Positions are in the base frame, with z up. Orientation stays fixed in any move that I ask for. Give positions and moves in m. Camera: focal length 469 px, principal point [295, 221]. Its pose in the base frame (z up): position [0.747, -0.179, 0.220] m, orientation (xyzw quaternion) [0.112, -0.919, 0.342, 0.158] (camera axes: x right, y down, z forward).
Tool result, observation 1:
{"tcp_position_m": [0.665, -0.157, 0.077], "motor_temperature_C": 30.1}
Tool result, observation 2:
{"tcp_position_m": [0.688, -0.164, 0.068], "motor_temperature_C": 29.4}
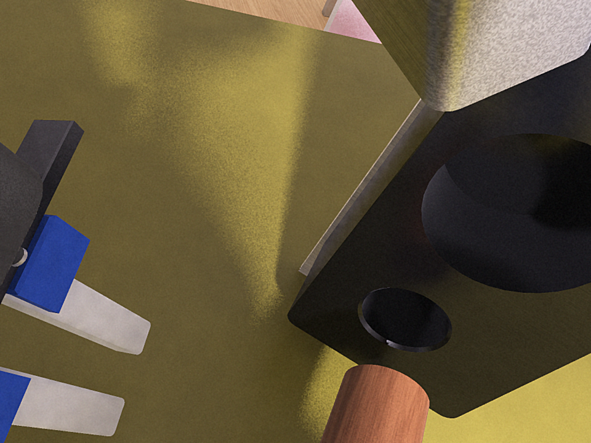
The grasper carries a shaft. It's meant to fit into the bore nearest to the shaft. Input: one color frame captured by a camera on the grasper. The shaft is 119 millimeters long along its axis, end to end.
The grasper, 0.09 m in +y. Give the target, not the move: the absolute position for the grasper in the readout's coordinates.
[0.688, -0.074, 0.068]
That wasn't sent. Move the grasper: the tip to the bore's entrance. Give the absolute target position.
[0.678, -0.197, 0.067]
